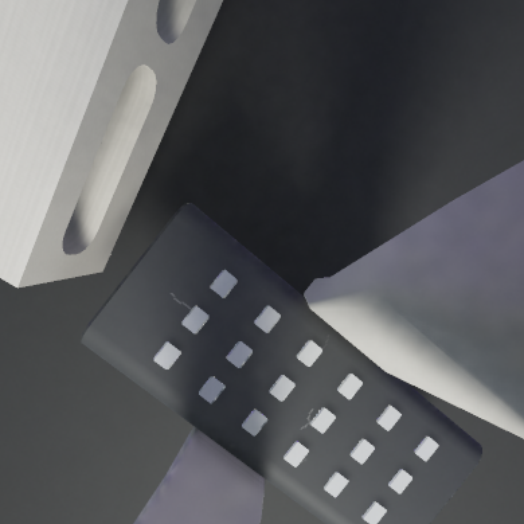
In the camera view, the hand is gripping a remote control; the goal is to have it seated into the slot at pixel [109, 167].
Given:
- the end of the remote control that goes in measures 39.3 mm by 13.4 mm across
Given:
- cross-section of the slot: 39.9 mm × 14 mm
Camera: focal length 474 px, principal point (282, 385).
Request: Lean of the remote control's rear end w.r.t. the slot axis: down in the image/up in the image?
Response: Down
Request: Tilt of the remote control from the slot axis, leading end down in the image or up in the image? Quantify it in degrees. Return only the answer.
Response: 7.9° up
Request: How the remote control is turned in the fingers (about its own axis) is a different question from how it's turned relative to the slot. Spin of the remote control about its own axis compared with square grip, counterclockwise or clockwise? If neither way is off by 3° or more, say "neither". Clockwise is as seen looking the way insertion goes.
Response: Clockwise
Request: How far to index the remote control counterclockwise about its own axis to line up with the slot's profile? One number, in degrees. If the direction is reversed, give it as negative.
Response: 16.8
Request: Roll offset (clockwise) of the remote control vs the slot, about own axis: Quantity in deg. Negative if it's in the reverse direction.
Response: 16.8
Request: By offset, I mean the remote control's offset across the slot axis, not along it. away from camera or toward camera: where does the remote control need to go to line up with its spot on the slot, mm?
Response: toward camera, 6.4 mm
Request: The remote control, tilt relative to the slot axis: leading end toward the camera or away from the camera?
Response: Toward
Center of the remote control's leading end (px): (136, 272)
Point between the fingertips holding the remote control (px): (284, 385)
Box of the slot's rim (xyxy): [63, 64, 156, 254]
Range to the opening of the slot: 11.2 cm
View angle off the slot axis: 66.4°
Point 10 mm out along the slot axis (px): (152, 194)
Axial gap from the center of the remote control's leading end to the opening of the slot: 12.8 mm
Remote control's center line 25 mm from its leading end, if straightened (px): (232, 330)
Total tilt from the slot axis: 8.8°
